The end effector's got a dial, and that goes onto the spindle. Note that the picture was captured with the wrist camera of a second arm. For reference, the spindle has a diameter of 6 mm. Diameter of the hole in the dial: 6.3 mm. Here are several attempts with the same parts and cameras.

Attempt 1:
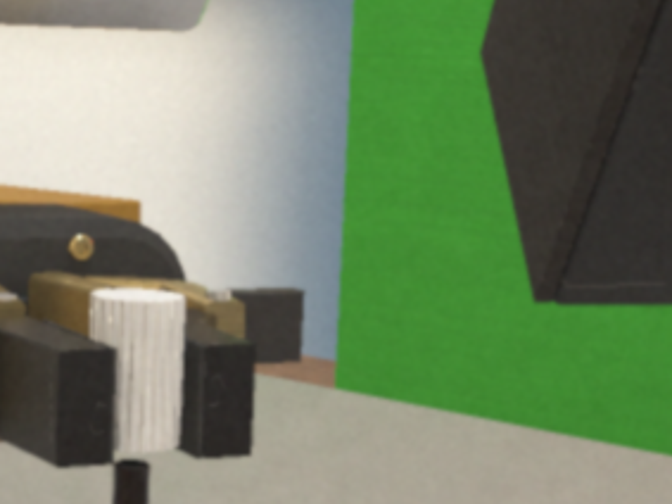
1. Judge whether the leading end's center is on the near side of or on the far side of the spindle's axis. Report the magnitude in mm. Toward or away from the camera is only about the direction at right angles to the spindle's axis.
0.0 mm

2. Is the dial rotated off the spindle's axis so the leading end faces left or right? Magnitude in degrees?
0 degrees

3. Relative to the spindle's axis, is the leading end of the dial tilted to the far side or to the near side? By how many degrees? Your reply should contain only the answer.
0 degrees

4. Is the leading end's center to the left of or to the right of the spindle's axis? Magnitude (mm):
0.0 mm

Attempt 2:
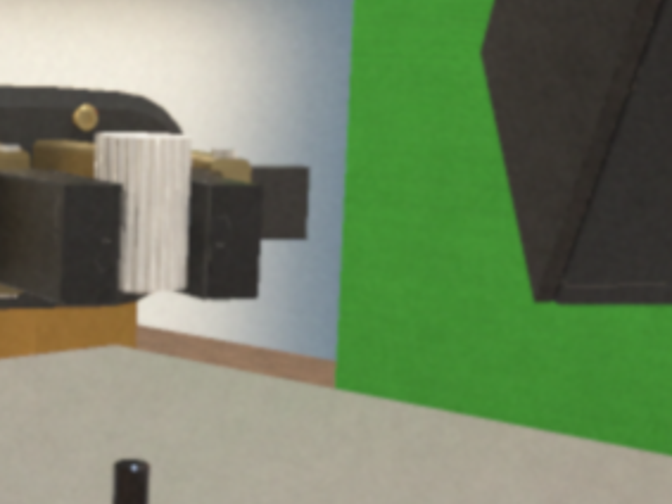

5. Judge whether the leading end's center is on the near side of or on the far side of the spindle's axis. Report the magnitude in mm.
0.0 mm

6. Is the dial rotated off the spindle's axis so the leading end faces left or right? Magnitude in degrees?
0 degrees

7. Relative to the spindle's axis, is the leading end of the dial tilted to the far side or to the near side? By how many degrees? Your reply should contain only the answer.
0 degrees

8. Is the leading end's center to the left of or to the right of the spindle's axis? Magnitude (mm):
0.0 mm

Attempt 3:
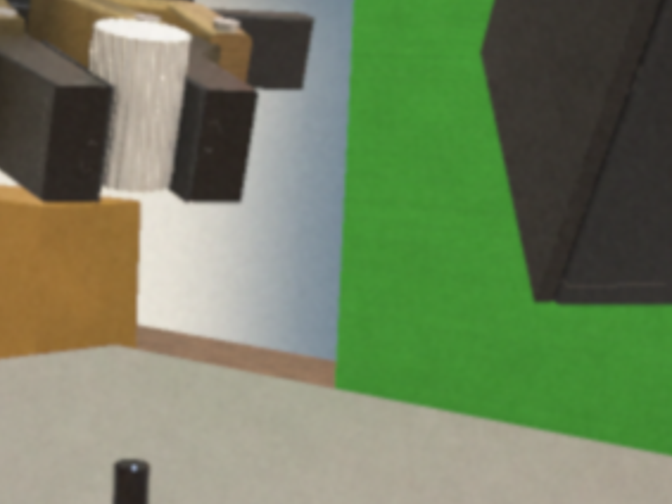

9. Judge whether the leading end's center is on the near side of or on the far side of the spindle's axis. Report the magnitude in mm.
1.4 mm to the near side

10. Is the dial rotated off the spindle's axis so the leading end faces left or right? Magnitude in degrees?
6 degrees left

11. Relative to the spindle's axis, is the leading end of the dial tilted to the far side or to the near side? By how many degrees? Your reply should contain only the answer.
12 degrees to the far side

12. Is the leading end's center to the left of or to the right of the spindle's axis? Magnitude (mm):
3.2 mm left

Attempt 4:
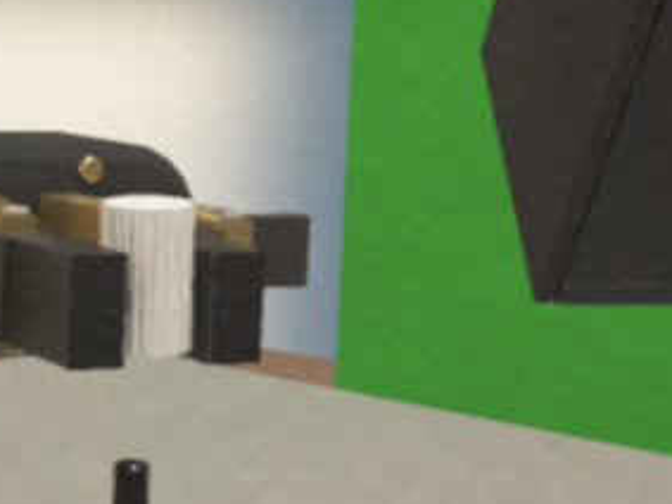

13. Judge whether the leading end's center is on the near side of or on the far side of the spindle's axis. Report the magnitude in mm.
6.5 mm to the far side

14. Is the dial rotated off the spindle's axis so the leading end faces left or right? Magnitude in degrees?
1 degree right

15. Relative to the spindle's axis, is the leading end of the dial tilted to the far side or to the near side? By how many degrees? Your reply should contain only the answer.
3 degrees to the far side

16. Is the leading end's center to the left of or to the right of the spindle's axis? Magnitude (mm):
1.4 mm right

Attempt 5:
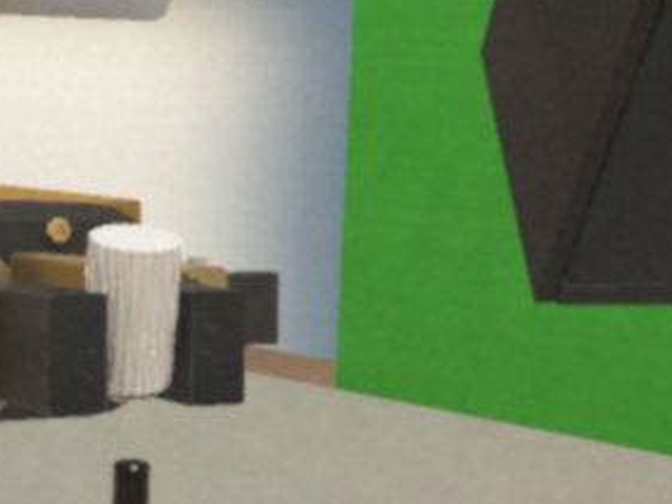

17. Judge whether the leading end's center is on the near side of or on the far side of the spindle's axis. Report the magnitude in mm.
3.5 mm to the far side

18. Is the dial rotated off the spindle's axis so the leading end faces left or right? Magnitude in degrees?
2 degrees left

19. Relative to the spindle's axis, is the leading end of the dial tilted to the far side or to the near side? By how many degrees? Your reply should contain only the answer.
11 degrees to the far side

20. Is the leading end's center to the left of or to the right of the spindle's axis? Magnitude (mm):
1.7 mm left

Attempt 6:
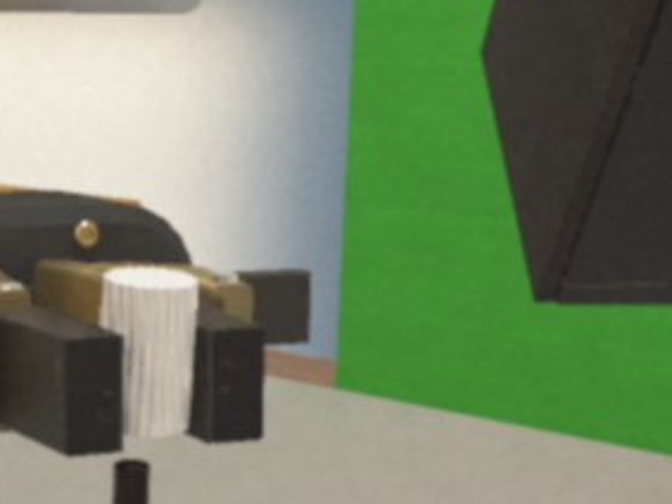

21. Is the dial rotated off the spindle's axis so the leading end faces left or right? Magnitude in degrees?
1 degree left

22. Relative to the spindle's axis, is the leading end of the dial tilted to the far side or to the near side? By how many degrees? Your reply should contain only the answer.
6 degrees to the far side

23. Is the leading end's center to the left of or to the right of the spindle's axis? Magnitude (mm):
1.4 mm right

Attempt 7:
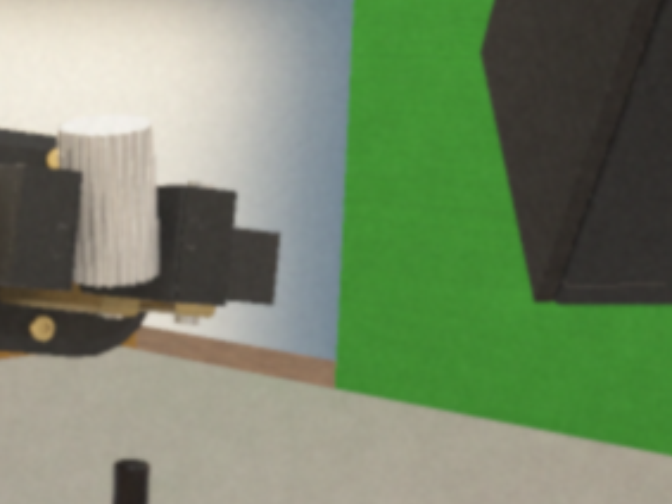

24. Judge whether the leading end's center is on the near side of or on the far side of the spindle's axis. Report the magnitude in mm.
1.7 mm to the near side

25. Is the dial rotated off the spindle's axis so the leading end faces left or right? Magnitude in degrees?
4 degrees right

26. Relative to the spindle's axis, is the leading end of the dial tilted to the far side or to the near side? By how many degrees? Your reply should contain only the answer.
10 degrees to the far side

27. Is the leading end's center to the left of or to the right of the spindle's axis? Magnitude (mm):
4.3 mm left

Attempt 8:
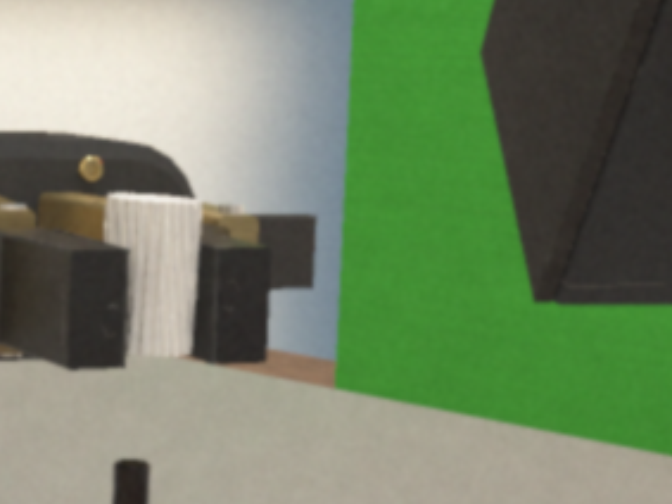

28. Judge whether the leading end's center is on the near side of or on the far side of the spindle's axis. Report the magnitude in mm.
2.8 mm to the near side

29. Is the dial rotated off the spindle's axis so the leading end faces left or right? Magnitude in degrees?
2 degrees left

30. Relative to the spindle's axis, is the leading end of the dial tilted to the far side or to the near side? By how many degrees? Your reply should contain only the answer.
1 degree to the near side

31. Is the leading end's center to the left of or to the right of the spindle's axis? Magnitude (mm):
1.2 mm right
